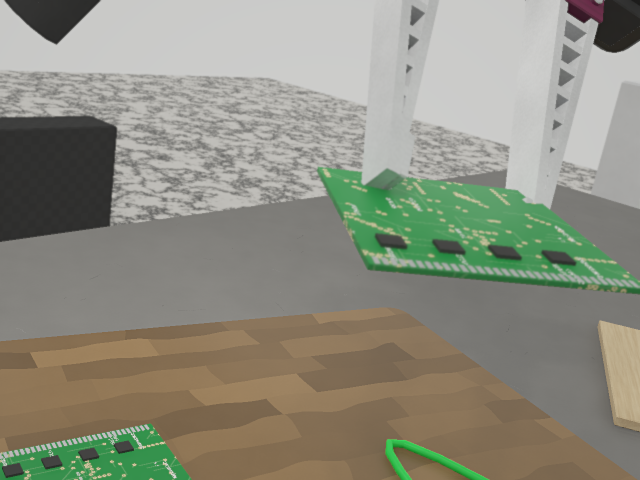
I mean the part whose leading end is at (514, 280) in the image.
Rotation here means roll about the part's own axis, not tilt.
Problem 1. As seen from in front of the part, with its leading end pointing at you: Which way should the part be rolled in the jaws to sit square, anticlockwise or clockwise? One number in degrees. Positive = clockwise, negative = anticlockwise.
19.9
